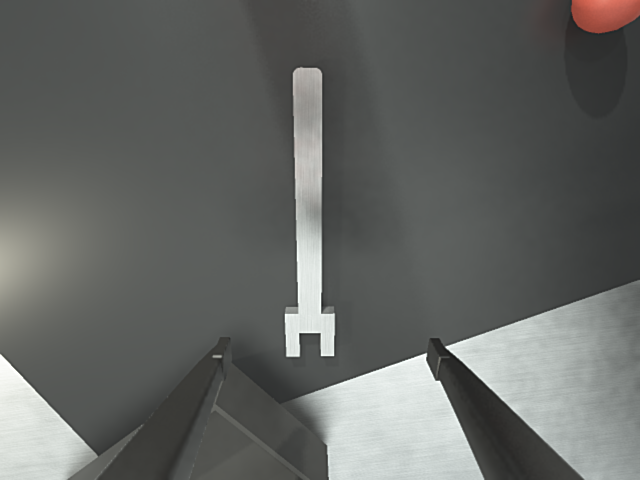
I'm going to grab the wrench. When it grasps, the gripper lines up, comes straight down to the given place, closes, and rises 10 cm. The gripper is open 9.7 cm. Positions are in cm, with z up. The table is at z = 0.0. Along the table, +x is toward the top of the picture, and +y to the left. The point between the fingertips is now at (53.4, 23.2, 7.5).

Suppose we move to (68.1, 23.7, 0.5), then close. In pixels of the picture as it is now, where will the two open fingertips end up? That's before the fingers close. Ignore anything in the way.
(226, 37) and (407, 42)

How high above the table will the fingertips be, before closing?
0.5 cm

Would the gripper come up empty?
Yes

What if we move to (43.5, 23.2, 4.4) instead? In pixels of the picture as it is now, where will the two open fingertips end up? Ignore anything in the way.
(255, 436) and (395, 436)

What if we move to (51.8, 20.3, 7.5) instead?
(292, 373) and (479, 373)
